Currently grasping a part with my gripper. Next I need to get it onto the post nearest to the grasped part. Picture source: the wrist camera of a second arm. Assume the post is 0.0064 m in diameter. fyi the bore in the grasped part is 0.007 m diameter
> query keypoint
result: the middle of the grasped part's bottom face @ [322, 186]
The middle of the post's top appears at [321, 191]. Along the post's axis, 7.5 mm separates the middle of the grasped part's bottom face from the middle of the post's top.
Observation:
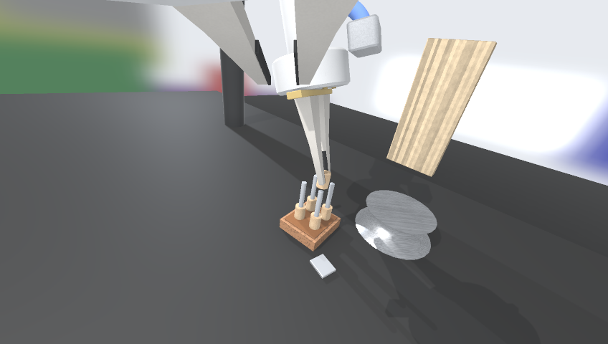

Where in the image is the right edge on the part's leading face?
[328, 187]
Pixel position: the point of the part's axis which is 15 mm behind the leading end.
[324, 175]
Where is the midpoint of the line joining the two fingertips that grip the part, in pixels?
[325, 180]
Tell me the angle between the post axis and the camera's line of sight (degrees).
57 deg
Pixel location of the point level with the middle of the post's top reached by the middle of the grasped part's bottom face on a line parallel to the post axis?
[321, 191]
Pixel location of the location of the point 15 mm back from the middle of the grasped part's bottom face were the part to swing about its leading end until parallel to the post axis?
[324, 175]
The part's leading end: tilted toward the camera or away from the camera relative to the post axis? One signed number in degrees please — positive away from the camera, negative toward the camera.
-4
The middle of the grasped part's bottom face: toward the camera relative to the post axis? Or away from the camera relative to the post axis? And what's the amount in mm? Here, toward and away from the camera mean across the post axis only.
Can't tell exactly from this view: somewhere between 3 mm toward and 7 mm away. I'd look again from closer, or from another side.
